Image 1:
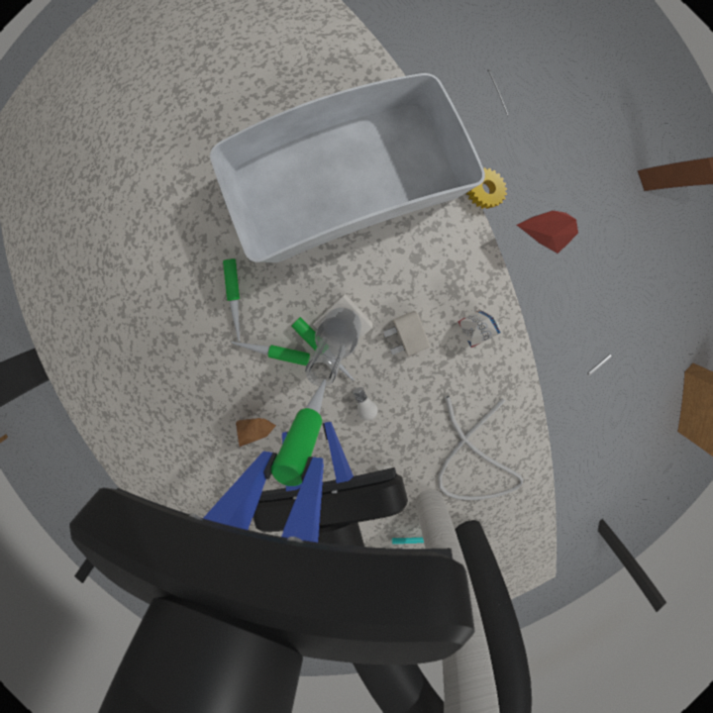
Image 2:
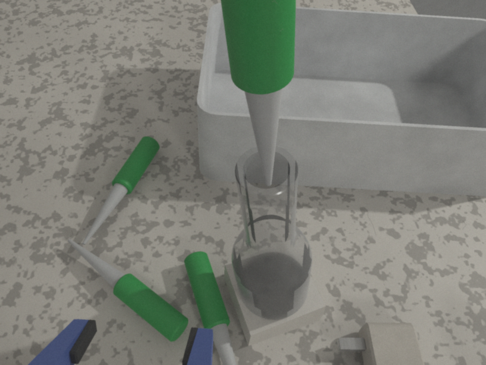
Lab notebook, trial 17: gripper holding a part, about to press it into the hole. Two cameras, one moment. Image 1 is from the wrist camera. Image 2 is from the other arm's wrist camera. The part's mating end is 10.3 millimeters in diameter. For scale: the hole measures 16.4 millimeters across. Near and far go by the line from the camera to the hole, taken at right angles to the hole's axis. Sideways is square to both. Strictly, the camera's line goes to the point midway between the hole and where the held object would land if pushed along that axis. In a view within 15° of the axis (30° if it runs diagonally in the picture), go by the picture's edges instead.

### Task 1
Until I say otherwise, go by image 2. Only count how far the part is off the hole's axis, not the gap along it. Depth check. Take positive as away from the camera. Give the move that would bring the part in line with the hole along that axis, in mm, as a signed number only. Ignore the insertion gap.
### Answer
+6.2
